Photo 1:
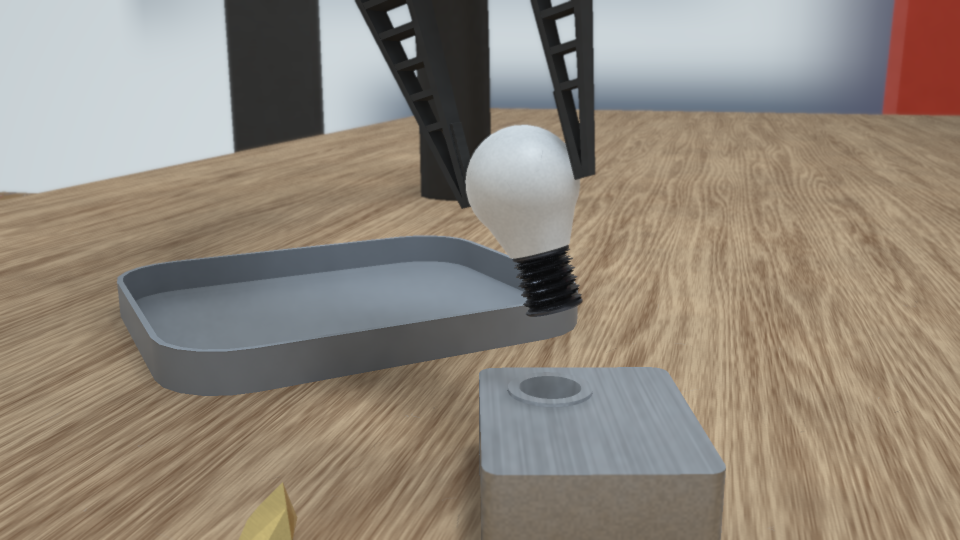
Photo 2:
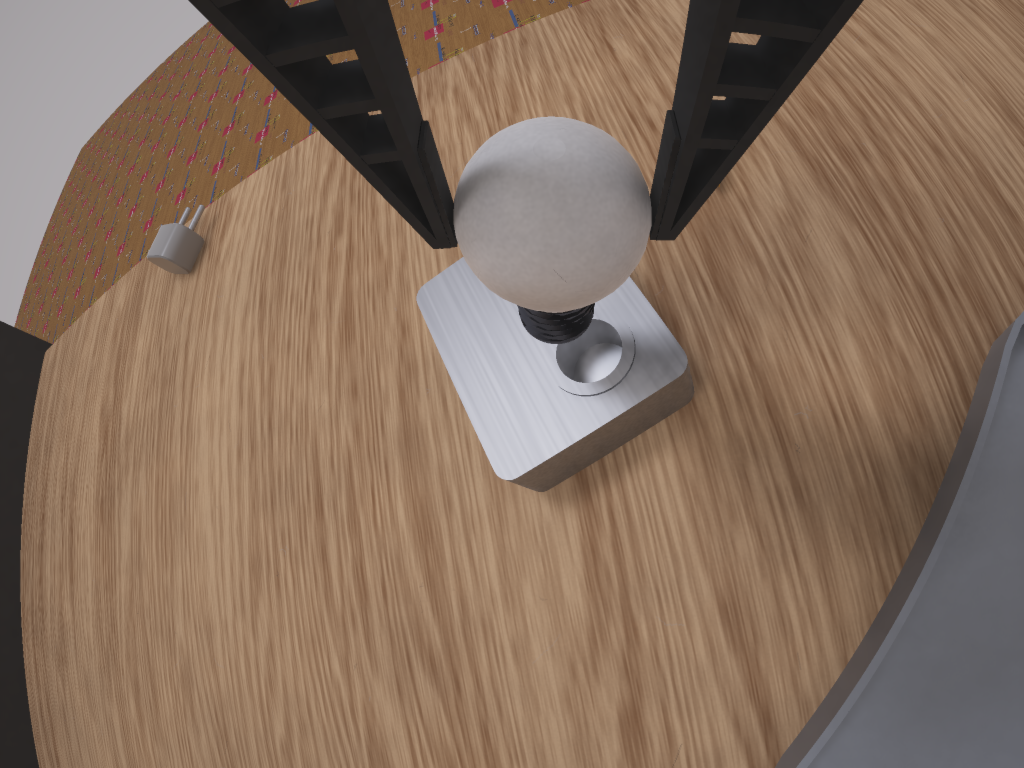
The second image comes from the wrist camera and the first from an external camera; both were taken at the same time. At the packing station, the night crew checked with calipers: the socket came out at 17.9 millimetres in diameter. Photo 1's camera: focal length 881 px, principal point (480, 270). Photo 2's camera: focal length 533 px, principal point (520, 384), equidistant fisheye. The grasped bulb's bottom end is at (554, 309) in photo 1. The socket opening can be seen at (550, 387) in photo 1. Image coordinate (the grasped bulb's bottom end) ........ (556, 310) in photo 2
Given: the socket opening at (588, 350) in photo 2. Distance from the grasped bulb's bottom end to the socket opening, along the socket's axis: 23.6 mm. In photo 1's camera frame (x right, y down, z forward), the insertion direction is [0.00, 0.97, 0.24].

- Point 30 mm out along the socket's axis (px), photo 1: (552, 286)
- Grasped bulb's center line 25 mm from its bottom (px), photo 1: (533, 223)
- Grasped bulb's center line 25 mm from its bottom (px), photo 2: (554, 251)
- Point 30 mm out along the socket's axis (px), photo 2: (552, 298)
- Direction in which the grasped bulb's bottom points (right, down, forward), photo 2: [0.08, 0.30, 0.95]
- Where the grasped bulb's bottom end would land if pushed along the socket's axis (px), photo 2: (584, 349)
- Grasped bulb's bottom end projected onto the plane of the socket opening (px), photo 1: (553, 388)
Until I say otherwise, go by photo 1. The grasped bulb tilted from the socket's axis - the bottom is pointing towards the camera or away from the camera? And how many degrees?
8° towards
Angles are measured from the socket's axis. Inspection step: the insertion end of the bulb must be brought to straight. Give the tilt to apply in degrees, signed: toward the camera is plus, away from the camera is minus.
-8°
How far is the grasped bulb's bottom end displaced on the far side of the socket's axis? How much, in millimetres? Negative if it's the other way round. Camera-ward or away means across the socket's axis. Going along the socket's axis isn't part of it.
-1
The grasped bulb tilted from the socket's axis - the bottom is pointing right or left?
Right
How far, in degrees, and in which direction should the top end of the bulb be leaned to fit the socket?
15° to the right
